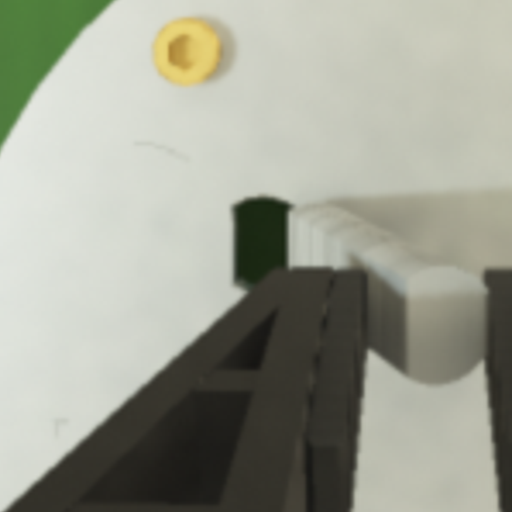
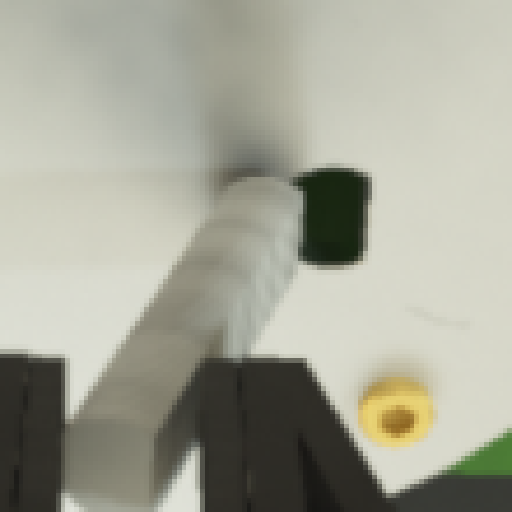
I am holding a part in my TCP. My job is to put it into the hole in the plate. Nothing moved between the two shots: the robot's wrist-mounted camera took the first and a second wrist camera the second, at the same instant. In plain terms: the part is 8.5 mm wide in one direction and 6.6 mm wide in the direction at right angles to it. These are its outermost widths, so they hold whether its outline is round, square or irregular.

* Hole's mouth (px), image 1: [262, 245]
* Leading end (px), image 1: [315, 249]
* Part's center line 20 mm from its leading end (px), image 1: [386, 293]
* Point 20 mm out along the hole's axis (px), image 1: [236, 288]
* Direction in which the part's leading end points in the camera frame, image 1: [-0.34, -0.20, 0.92]
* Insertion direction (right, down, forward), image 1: [-0.01, -0.21, 0.98]
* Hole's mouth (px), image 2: [332, 219]
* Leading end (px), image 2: [268, 227]
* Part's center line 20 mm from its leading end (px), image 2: [178, 372]
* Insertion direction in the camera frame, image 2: [0.02, -0.61, 0.79]
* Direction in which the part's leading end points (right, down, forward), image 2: [0.36, -0.55, 0.75]
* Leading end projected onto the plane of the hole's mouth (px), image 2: [267, 215]
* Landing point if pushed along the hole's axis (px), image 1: [316, 247]
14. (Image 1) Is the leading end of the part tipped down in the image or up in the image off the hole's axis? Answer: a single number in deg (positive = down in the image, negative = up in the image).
-1
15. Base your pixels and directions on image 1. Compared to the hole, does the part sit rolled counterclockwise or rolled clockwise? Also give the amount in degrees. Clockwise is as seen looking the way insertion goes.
0°
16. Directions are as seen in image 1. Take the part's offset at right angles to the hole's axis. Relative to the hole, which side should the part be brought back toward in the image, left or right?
Left
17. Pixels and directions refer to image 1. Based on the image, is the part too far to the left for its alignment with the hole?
No
